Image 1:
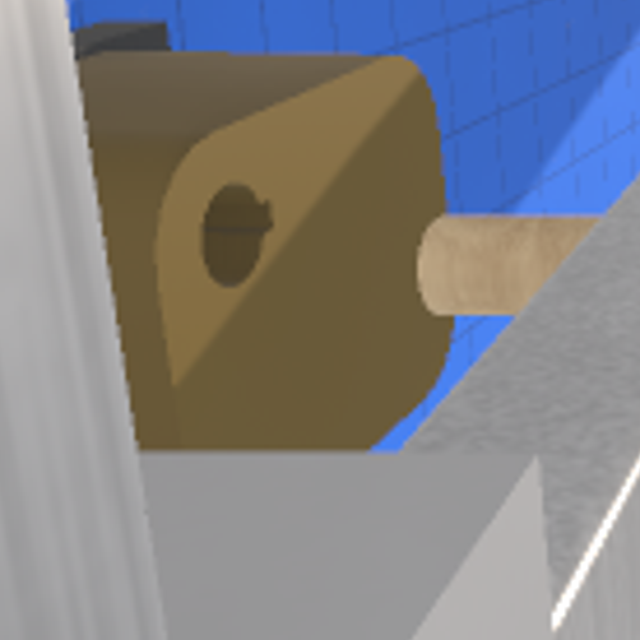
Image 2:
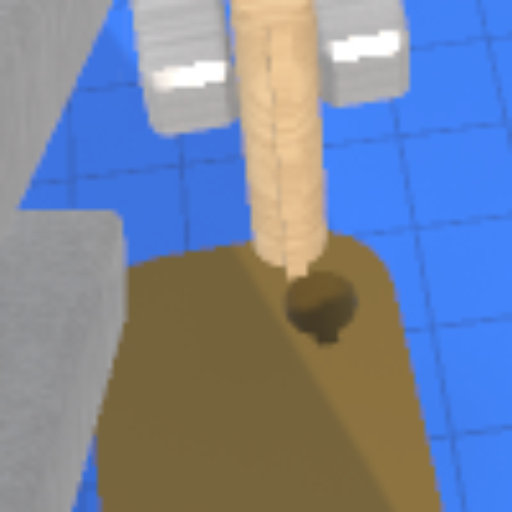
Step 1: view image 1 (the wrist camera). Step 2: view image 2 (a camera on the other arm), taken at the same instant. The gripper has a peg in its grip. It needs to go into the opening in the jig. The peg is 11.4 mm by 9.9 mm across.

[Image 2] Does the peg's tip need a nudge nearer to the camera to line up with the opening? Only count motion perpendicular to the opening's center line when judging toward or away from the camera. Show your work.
Image 2: tip at (289, 236), opening at (320, 303)
Image 1: tip at (442, 265), opening at (233, 234)
Let g be the gap along the axis, d the offset away from image 2's camera, and s the offset to the right in image 2
s ≈ -3.1 mm
In image 2 it looks 9.1 mm out along the axis: 0.51 g + 0.86 d + 0.01 s = 9.1
In image 1 it looks 18.8 mm out along the axis: 0.85 g - 0.5 d - 0.15 s = 18.8
Solving: g = 20.6 mm, d = -1.6 mm
So: no

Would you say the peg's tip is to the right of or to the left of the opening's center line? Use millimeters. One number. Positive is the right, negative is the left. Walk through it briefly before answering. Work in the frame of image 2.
Tip at (289, 236), opening at (320, 303)
Gap along the axis ≈ 20.6 mm
Pushed straight in, it lands at (300, 315)
Its miss has a component of 21.6 px to the left
Scale that way ≈ 7.07 px/mm
Offset = 21.6 / 7.07 = 3.1 mm
So: -3.1

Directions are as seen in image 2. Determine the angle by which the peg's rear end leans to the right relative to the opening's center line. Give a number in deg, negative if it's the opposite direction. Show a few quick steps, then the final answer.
Tip at (289, 236)
30 mm back along its center line: (279, 94)
If it were straight, that would be at (272, 100)
The difference has a component of 7.9 px to the right
At about 8.29 px/mm, that's 7.9 / 8.29 = 1.0 mm
Its rear end leans asin(1.0 / 30) = 2° that way, so its tip points to the left
So: 2

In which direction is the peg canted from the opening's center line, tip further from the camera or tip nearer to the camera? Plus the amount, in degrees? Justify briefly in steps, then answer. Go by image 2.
If it were straight, the peg would be seen about 33° from end-on
It's seen about 35° from end-on
Its rear end leans 35 - 33 = 2° further from the camera, so its tip points nearer to the camera
So: 2 degrees nearer
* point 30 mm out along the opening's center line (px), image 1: (526, 242)
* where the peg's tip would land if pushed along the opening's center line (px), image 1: (245, 259)
